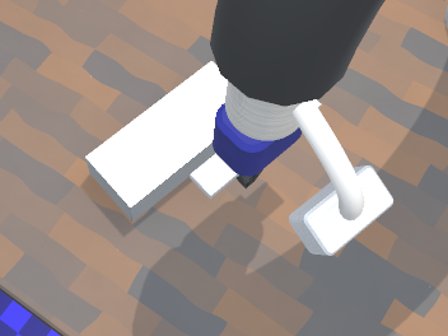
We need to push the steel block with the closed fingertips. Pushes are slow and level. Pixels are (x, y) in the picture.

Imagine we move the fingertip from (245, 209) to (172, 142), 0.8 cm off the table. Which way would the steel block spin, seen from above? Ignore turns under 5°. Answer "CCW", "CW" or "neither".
neither
